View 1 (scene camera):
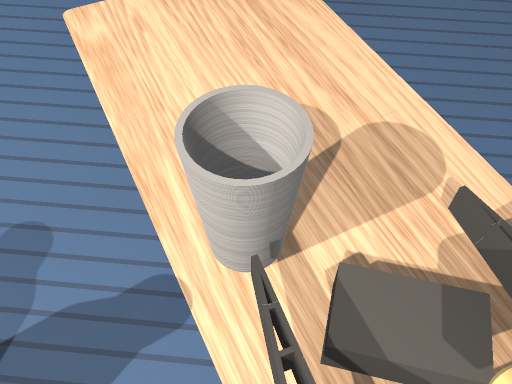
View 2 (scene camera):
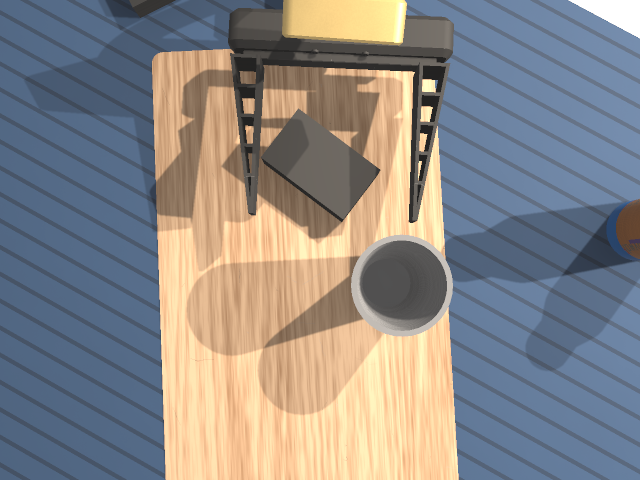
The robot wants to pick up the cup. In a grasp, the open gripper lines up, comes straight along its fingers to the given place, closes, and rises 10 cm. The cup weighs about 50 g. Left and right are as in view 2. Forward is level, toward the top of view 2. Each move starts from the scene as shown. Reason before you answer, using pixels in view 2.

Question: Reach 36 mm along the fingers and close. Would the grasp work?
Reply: Open fingertips: (251, 267) and (408, 274)
Their height above the table: 51 mm
Way in: a finger hits the cup at (411, 247).
Answer: No.

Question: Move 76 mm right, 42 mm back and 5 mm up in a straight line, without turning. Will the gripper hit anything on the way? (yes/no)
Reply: Path of the gripper's tip: (332, 217) to (446, 280)
Height above the table: 51 mm to 56 mm
After 78 mm, a finger hits the cup at (355, 269).
Answer: yes

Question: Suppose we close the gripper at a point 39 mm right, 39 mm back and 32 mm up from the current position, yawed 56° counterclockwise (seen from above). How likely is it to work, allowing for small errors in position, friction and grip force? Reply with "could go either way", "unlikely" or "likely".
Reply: Open fingertips: (345, 344) and (446, 207)
Their height above the table: 82 mm
Way in: clear.
The fingers overlap it by 25 mm from their tips.
Width at the pads: 59 mm
Once gripped, the pads press on it about 10° from head-on.
Weight: about 50 g
Center of mass: (392, 284)
The pads can hold that.
Answer: likely

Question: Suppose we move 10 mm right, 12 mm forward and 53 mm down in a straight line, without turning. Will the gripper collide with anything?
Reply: Path of the gripper's tip: (332, 217) to (344, 209)
Height above the table: 51 mm to -2 mm
After 15 mm, a finger hits the box at (265, 151).
Answer: Yes.

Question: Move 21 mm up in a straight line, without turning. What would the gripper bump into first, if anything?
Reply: Path of the gripper's tip: (332, 217) to (333, 214)
Height above the table: 51 mm to 72 mm
Nothing is in the way.
Answer: Nothing
